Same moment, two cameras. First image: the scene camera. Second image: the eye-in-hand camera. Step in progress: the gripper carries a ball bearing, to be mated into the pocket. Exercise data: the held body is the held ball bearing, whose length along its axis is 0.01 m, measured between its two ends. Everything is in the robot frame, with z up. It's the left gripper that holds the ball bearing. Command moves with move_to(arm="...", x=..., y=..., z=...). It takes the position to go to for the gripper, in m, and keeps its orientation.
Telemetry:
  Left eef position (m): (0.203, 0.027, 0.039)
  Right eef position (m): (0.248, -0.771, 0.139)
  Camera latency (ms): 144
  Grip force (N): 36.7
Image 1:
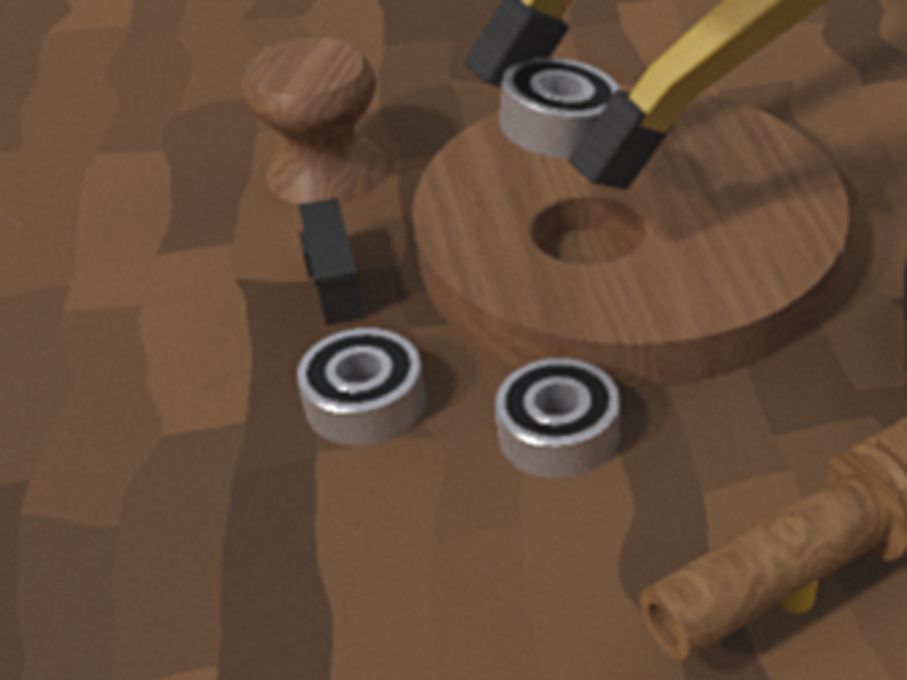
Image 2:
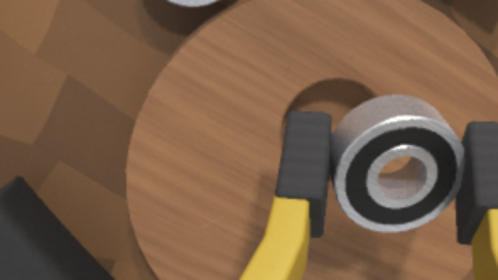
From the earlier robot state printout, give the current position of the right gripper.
(0.248, -0.771, 0.139)
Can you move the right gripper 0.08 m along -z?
move_to(arm="right", x=0.248, y=-0.771, z=0.059)
